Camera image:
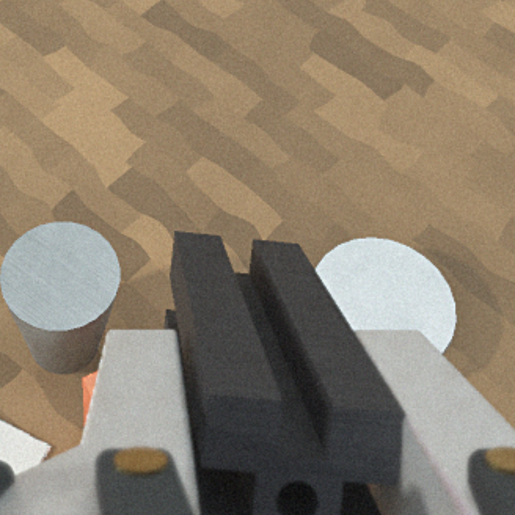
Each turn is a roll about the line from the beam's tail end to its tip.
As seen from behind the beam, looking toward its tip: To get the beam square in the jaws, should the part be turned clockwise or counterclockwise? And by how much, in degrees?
Counterclockwise, 6.0°
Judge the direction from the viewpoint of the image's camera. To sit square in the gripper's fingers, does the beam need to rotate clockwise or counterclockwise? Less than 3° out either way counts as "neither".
Counterclockwise
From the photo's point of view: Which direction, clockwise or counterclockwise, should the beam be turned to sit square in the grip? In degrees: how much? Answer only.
Counterclockwise, 6.0°
